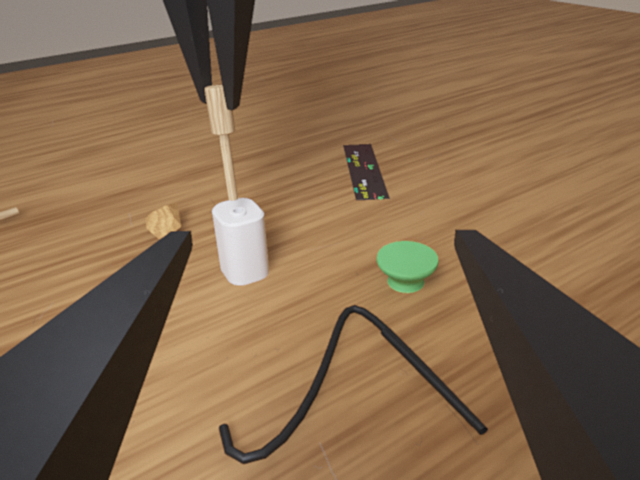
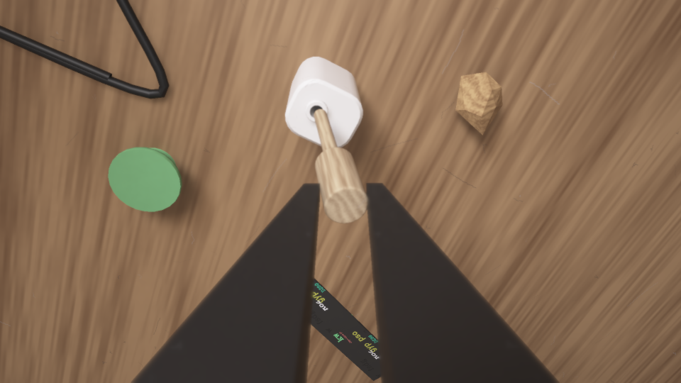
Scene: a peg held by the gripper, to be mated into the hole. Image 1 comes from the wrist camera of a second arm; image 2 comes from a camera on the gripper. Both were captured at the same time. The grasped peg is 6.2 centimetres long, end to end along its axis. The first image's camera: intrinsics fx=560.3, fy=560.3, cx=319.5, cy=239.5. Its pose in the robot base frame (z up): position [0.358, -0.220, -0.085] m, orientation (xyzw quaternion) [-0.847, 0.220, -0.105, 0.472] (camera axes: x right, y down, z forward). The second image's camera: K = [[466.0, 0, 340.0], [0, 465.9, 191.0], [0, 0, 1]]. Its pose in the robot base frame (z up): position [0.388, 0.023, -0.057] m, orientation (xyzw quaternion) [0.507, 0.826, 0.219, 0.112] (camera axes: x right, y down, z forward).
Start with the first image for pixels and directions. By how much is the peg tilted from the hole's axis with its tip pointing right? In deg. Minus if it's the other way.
1
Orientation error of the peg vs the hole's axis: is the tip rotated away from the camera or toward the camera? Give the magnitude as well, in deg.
9 degrees toward
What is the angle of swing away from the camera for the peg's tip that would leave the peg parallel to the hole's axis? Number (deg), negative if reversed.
9
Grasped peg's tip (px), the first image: (233,199)
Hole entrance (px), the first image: (238,210)
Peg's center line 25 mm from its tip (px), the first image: (227,156)
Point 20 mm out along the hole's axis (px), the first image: (234,178)
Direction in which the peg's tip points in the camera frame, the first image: [0.08, 0.91, 0.40]
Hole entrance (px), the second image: (316,112)
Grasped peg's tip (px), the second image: (320,115)
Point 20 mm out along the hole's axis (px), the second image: (316,129)
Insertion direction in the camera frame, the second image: [-0.04, -0.48, 0.88]
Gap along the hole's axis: 7.2 mm
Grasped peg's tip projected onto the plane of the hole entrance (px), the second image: (320,109)
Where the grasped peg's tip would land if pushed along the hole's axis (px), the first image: (234,210)
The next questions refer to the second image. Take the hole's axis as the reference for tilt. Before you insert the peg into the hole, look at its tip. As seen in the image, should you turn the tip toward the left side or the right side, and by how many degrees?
The right side, 7 degrees
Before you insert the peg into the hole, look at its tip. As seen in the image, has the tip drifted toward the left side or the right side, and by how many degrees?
The left side, 7 degrees
